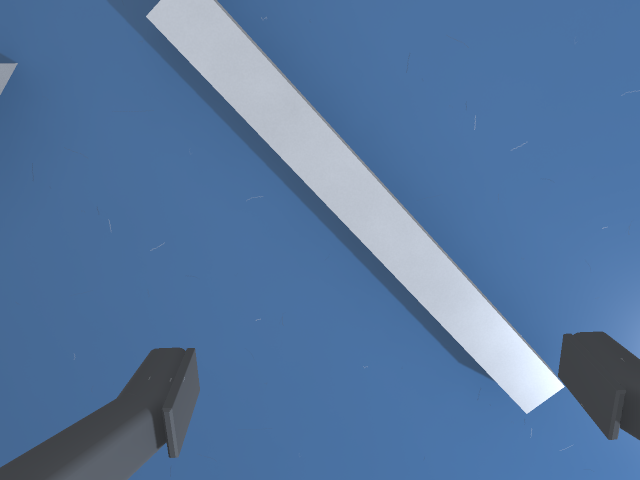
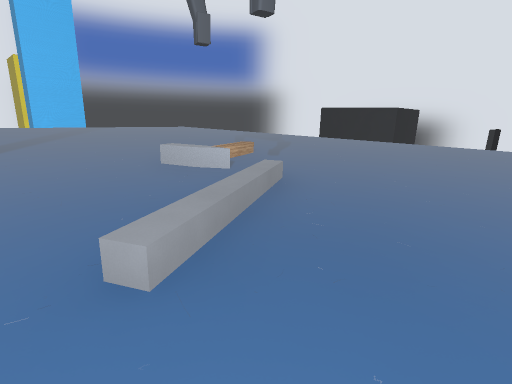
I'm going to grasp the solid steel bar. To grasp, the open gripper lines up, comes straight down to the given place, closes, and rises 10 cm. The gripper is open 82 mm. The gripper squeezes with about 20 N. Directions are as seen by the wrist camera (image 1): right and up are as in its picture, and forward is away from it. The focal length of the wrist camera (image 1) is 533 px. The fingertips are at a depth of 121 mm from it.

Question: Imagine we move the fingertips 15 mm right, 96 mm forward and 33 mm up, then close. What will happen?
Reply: The fingers miss it, and close on air.

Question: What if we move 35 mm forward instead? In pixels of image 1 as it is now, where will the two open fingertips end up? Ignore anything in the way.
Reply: (225, 339) and (505, 328)

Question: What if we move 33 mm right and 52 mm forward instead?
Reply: (336, 329) and (589, 320)
